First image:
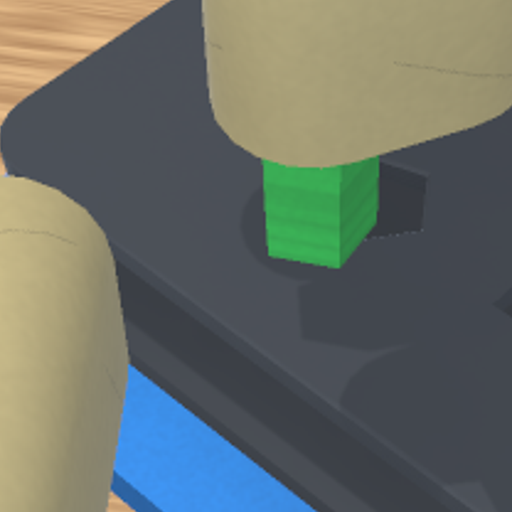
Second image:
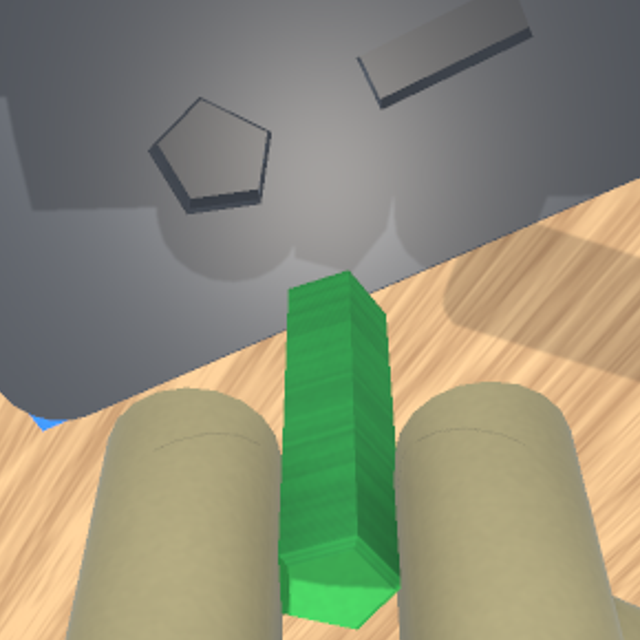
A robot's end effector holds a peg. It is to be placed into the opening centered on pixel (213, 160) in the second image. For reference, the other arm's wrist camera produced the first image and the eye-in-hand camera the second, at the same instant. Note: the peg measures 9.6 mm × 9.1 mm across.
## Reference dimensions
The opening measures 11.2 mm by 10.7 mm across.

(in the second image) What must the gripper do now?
Roll the peg 25° anticlockwise, as seen from its back end. Move the peg 12.2 mm to the left and 9.1 mm nearer to the camera. Then slide it straight in.
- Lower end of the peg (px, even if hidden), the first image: (315,231)
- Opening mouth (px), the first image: (373,196)
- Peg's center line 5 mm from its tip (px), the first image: (315,189)
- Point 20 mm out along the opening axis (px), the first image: (379,30)
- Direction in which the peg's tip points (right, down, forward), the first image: [0.01, 0.61, 0.79]
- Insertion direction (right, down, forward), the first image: [0.01, 0.61, 0.79]
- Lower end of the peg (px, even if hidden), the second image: (332,311)
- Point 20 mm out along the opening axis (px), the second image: (197,264)
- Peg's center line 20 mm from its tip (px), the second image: (334,439)
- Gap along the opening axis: 10.9 mm
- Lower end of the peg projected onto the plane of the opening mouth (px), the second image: (331,254)
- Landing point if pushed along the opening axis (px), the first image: (316,315)

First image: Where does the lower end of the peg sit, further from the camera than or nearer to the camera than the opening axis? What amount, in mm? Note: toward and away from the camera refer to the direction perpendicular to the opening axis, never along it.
Nearer, 14.4 mm

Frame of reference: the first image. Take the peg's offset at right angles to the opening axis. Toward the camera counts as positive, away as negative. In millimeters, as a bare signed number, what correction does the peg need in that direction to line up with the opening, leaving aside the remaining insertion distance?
-14.4
